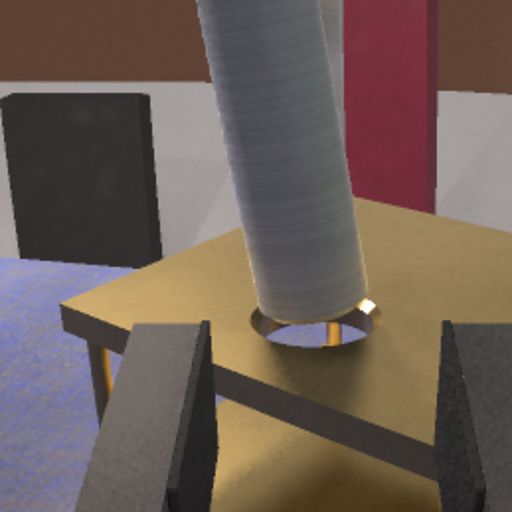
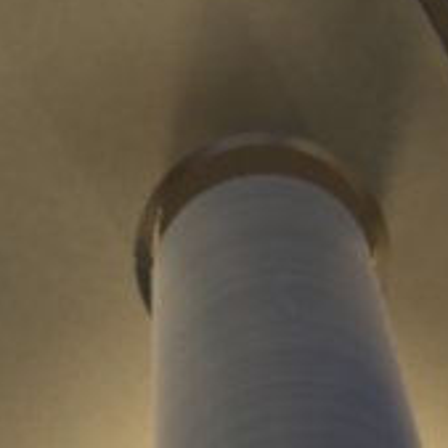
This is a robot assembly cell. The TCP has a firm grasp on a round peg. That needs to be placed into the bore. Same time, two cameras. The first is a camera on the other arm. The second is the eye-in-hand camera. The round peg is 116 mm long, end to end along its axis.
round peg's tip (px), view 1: [315, 305]
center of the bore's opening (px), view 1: [315, 317]
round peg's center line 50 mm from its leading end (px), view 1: [272, 80]
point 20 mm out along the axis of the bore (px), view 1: [313, 231]
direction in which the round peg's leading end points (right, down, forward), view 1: [0.17, 0.91, 0.38]
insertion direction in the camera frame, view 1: [0.02, 0.91, 0.42]
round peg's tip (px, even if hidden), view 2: [261, 270]
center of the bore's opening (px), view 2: [262, 258]
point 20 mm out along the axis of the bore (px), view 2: [250, 329]
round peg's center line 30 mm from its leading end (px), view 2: [280, 412]
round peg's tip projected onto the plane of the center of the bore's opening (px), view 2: [262, 261]
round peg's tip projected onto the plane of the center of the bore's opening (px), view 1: [315, 316]
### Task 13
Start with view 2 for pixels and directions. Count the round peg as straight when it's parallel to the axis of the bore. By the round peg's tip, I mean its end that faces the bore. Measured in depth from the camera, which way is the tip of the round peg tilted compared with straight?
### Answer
Toward the camera
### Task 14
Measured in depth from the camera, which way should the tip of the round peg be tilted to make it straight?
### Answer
Away from the camera
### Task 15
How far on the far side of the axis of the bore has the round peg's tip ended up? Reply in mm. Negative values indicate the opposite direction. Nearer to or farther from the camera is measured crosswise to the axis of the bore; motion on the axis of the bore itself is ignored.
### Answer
0.3
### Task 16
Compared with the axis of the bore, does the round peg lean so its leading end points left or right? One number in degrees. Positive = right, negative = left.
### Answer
-8
